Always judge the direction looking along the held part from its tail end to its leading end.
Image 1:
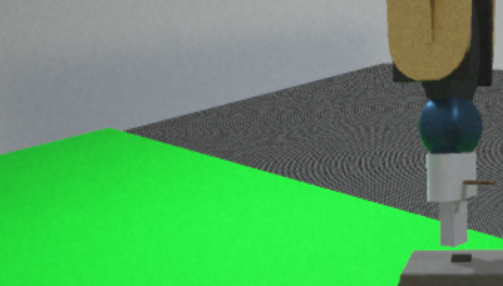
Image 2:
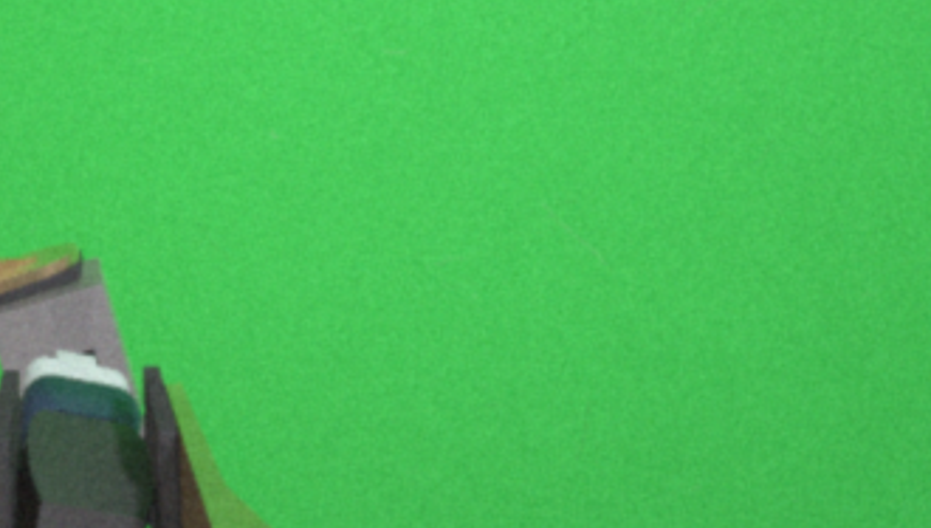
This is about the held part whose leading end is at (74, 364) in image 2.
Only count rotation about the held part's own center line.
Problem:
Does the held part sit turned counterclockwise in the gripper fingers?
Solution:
no
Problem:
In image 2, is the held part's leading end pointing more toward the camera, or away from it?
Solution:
away
